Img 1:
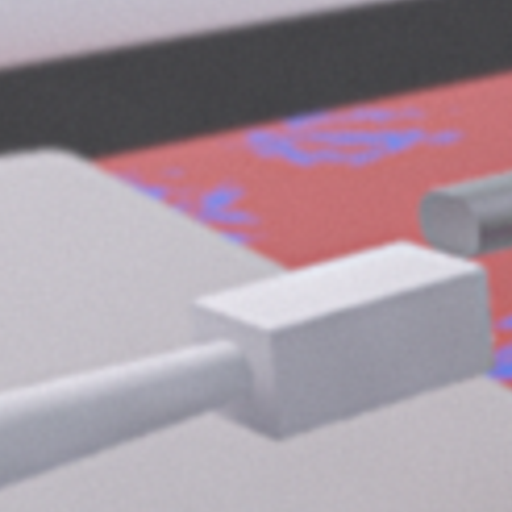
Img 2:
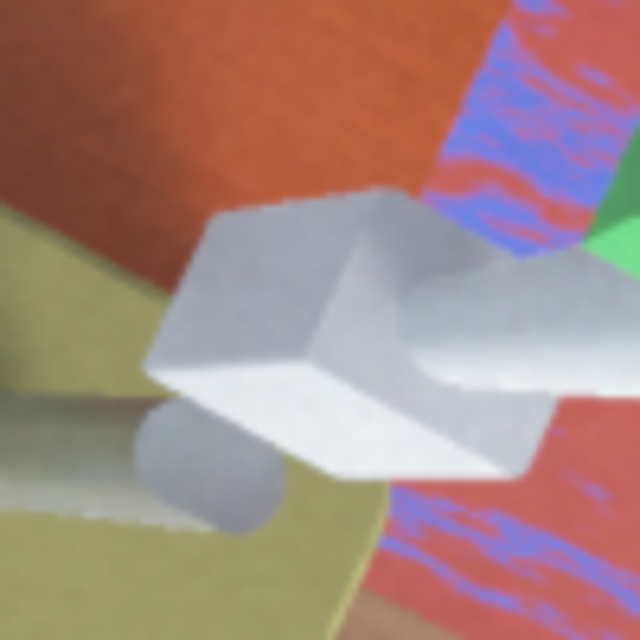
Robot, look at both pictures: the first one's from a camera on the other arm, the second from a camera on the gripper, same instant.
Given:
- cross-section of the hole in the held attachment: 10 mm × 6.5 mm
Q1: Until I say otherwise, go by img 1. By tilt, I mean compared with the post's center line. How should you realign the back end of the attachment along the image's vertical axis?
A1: Tilt it up
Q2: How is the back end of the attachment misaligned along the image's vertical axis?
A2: Tilted down
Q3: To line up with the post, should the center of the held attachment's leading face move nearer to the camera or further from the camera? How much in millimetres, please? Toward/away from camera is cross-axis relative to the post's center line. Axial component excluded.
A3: 3.0 mm nearer
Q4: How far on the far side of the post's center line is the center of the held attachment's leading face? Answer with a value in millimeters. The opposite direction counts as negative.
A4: 3.0
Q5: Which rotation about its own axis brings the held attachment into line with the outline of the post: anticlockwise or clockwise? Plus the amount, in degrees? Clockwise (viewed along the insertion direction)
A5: 0.0°
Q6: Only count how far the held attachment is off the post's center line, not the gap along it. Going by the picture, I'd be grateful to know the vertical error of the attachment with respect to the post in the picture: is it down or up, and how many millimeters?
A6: Down, 7.5 mm
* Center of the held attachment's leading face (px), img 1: [447, 305]
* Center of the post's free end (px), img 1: [448, 224]
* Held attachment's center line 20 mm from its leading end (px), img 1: [278, 356]
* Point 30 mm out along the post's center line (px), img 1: [184, 288]
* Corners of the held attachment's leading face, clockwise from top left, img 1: [400, 240], [488, 265], [497, 372], [409, 342]
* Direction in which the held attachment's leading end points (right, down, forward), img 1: [0.82, -0.15, 0.55]
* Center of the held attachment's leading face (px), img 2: [278, 344]
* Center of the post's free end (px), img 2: [210, 465]
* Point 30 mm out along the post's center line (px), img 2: [412, 481]
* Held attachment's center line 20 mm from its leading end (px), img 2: [416, 334]
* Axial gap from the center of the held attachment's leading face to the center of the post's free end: 0.3 mm
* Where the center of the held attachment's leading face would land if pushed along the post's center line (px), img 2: [276, 344]
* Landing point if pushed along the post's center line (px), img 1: [450, 304]
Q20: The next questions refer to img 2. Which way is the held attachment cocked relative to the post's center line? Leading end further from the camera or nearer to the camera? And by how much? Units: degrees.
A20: 0.6° nearer
